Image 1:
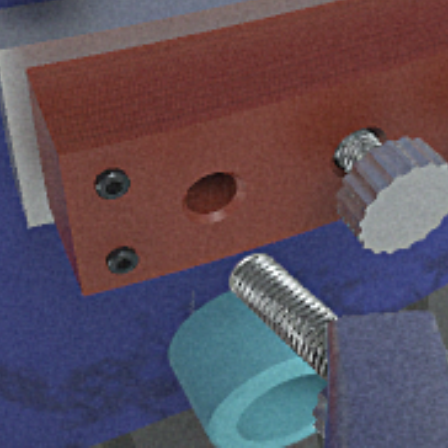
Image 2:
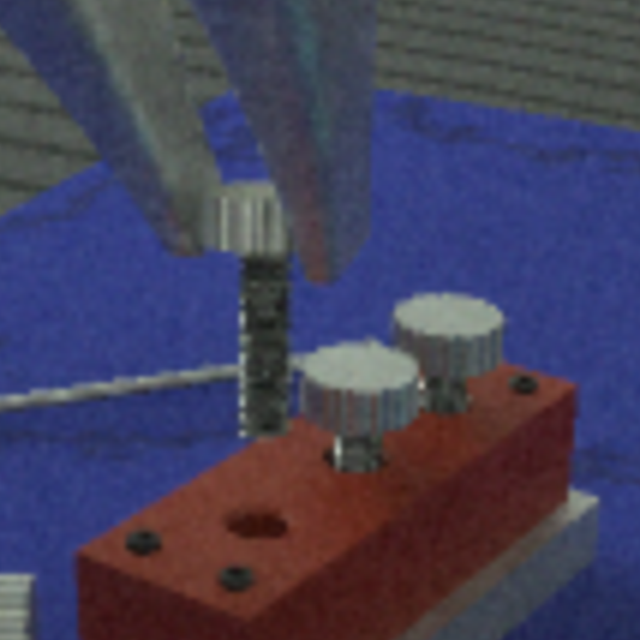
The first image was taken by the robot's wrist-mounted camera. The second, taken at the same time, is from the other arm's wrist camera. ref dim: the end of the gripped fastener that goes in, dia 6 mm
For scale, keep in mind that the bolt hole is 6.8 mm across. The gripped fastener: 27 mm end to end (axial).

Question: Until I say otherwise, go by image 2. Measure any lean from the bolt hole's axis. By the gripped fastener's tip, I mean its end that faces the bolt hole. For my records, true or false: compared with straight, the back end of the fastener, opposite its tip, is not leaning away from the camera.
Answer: False
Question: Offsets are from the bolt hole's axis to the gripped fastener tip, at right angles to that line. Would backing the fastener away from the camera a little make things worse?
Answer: No
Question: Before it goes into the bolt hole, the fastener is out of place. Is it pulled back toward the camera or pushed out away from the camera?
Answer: Pulled back
